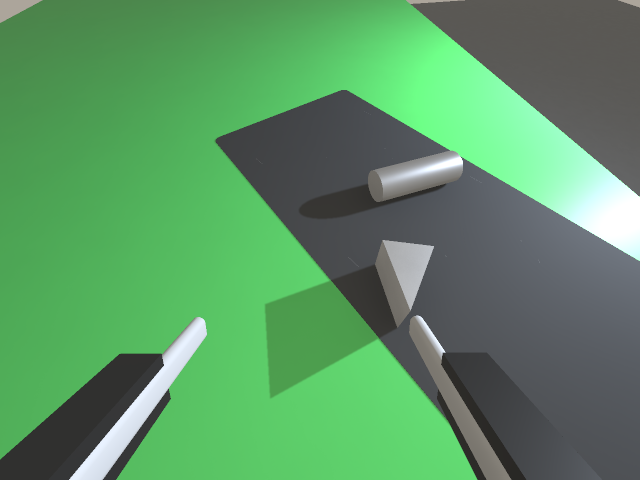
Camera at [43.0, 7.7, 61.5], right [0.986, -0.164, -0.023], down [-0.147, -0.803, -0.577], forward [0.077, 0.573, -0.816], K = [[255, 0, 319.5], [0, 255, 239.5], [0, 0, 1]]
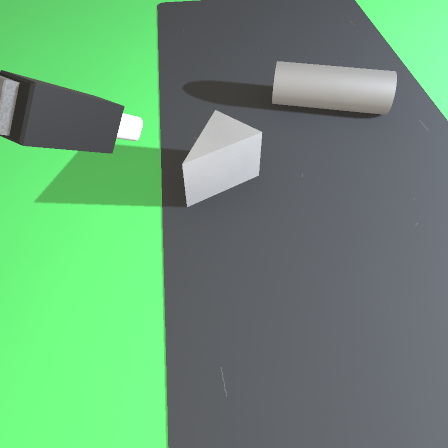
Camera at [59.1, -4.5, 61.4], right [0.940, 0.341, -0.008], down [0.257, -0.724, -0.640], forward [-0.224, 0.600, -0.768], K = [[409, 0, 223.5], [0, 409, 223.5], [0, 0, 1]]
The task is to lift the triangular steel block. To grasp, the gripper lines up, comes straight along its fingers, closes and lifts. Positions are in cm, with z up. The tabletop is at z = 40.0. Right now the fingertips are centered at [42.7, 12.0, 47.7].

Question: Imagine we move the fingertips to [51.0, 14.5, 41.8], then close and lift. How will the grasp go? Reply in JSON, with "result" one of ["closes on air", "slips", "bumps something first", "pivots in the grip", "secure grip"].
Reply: {"result": "secure grip"}
